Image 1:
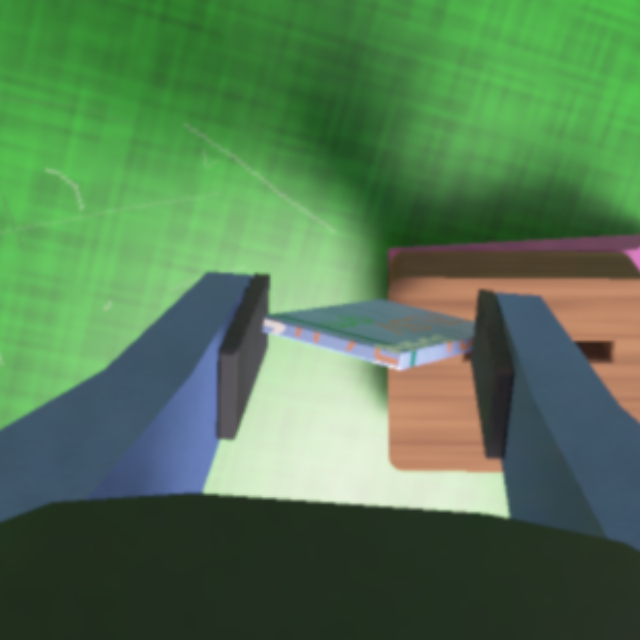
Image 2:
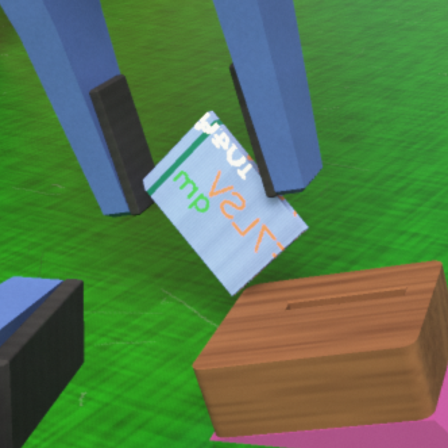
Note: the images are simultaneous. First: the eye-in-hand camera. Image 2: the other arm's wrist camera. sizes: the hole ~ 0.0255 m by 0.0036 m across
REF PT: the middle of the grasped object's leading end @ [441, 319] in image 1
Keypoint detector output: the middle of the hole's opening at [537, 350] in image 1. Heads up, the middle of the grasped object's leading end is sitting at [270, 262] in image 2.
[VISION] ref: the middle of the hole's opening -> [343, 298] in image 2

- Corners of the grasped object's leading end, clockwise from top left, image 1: [380, 298], [508, 328], [506, 341], [379, 310]
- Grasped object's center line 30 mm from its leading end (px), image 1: [334, 339]
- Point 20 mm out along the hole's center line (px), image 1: [555, 403]
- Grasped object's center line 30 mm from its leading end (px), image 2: [181, 154]
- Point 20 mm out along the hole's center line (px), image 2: [319, 208]
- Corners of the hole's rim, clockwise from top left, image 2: [288, 301], [405, 286], [402, 294], [283, 309]
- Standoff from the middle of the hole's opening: 6.6 mm
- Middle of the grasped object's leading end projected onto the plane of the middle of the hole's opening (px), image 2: [278, 290]
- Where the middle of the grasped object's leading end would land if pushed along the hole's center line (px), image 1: [439, 305]
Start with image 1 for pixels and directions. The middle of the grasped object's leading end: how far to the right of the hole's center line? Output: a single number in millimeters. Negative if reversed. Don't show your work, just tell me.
-14.7
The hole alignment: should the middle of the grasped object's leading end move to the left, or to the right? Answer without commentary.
Right
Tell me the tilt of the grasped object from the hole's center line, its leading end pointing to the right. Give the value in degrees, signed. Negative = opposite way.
26.8
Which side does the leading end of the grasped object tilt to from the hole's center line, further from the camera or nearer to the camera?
Further
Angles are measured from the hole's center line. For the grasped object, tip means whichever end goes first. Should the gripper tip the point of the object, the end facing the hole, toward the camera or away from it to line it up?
Toward the camera
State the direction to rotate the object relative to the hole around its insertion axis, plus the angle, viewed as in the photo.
counterclockwise, 4.0°
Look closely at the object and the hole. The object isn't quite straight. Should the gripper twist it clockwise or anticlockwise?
anticlockwise
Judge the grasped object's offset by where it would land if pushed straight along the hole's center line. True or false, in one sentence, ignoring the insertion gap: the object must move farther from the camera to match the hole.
True, it must move farther from the camera.
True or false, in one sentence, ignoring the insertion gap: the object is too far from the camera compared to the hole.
False, it is not too far from the camera.
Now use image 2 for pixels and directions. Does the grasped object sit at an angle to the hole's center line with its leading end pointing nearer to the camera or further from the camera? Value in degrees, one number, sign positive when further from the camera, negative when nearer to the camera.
-25.8
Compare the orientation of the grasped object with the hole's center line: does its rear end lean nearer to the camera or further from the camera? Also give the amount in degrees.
Further, 25.8°
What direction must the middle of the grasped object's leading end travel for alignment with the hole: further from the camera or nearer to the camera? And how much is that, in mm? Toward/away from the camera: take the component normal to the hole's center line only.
Nearer, 13.9 mm
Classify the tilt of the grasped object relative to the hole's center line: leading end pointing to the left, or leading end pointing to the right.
Right
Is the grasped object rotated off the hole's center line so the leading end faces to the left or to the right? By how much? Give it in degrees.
Right, 23.4°
